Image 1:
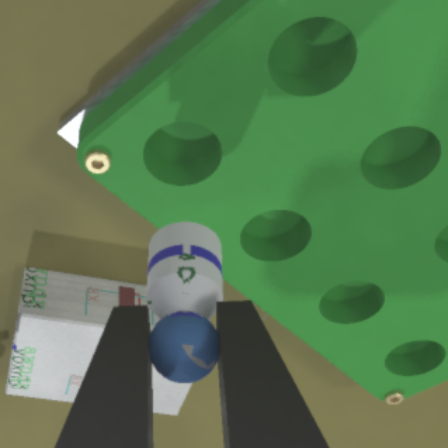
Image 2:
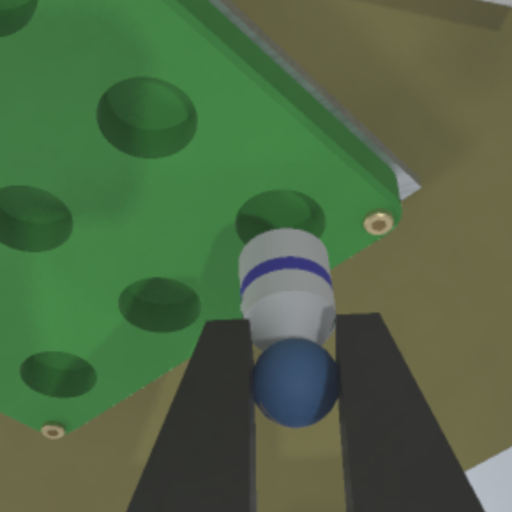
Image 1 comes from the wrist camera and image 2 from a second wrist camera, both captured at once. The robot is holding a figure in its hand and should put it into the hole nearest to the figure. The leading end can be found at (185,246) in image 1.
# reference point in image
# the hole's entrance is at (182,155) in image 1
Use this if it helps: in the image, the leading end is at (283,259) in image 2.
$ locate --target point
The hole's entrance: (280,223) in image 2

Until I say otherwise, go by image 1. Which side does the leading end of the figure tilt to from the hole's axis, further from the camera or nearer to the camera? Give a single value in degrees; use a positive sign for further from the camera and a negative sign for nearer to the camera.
0
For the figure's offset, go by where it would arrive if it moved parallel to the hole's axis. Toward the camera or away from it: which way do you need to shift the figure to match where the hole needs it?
Toward
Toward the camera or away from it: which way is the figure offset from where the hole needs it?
Away
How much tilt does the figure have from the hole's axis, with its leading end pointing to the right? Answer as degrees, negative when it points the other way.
2
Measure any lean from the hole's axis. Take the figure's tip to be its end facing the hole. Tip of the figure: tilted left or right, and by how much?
Right by 2°
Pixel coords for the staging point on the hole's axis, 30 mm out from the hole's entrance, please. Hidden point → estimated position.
(187,249)
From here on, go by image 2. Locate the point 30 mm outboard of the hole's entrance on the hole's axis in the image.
(284,341)
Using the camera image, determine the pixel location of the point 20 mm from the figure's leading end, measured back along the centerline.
(291,347)
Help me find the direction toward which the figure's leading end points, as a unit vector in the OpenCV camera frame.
[-0.05, -0.74, 0.67]
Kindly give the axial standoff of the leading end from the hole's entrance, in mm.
19
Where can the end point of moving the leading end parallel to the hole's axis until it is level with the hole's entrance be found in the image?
(280,186)
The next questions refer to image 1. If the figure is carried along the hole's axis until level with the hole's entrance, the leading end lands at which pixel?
(182,188)
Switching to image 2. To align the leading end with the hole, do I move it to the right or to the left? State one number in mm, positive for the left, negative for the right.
0
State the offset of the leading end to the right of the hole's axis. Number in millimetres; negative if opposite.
0
